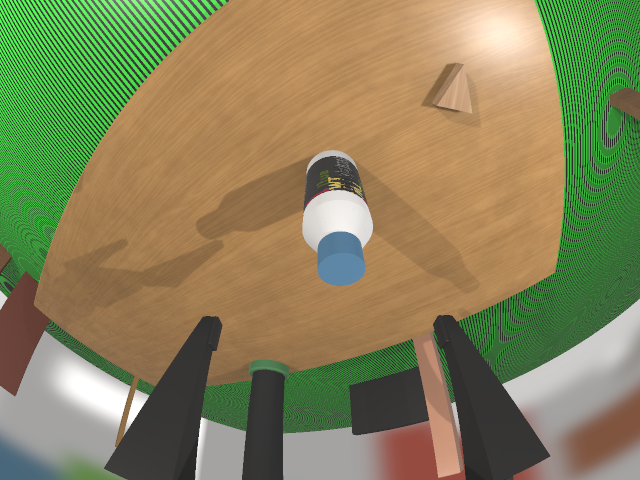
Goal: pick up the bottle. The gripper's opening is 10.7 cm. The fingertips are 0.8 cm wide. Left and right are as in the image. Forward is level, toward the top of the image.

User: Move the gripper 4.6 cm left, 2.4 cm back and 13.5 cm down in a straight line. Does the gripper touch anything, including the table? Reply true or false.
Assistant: true
